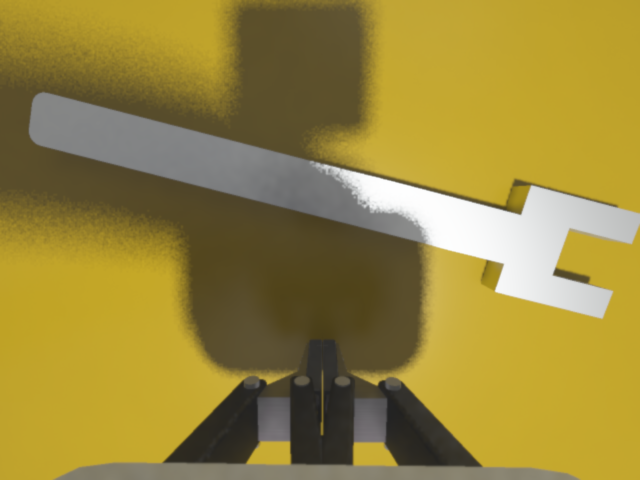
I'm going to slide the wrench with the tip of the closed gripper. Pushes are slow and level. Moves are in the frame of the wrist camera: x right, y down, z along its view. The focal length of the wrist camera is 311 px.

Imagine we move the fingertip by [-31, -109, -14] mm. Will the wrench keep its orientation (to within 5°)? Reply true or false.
false

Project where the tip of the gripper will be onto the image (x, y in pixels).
[235, 67]

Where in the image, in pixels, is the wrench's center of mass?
[358, 200]

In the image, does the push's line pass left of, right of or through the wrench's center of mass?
Left of it

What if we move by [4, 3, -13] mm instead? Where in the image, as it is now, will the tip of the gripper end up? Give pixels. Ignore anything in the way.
[332, 382]

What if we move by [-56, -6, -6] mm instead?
[175, 348]
